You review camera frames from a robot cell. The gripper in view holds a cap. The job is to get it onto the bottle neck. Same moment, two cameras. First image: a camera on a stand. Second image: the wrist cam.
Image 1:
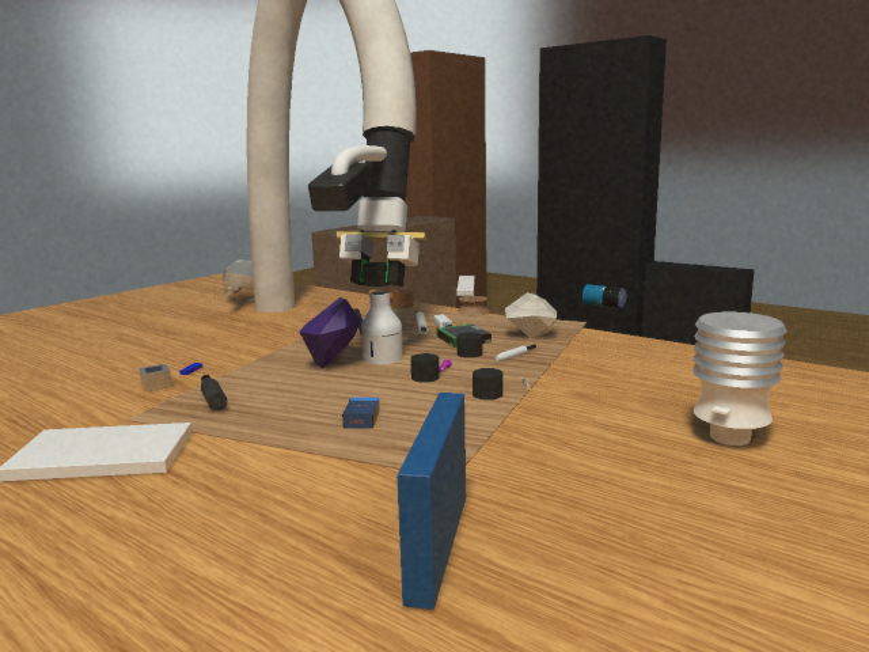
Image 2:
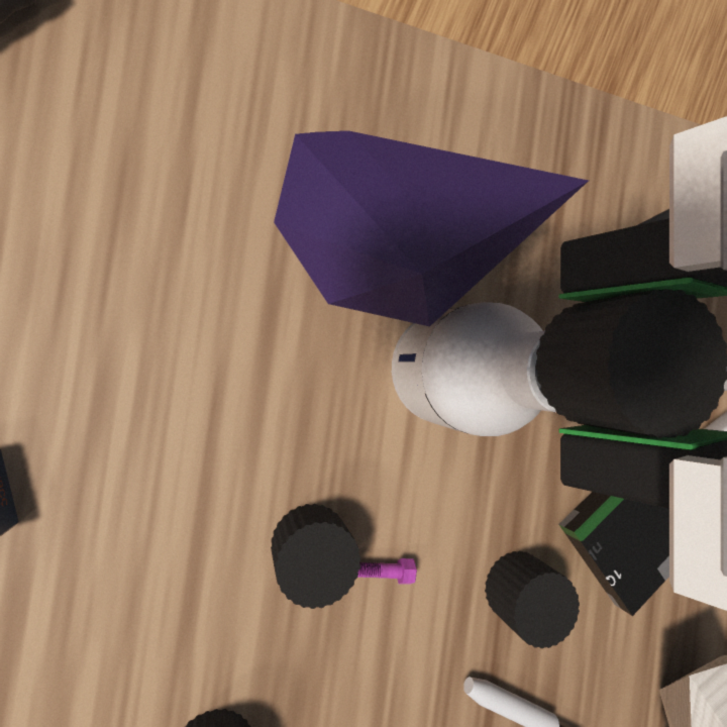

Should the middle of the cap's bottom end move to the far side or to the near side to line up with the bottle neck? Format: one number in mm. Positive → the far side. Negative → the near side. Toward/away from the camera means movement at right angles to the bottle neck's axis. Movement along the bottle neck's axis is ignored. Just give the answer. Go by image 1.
0.4

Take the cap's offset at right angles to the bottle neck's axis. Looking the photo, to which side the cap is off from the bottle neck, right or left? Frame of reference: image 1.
Left

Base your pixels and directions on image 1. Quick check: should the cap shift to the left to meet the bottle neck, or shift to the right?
It should shift to the right.

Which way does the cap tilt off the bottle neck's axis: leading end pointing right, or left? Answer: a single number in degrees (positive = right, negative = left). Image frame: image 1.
0
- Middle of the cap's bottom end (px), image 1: x=377, y=284
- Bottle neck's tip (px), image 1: x=379, y=293
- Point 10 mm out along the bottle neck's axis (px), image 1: x=379, y=283
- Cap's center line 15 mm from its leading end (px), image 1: x=376, y=269
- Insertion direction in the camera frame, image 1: [0.03, 0.97, 0.26]
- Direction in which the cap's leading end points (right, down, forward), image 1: [0.02, 0.97, 0.25]
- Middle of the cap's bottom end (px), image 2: x=588, y=363
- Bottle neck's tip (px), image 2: x=565, y=371
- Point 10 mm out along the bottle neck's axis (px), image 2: x=596, y=371
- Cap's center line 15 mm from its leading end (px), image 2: x=646, y=363
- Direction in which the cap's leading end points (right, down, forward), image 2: [-0.26, 0.00, 0.97]
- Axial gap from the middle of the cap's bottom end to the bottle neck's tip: 9.2 mm
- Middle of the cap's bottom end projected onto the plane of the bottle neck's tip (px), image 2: x=561, y=363
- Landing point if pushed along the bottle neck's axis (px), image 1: x=377, y=293
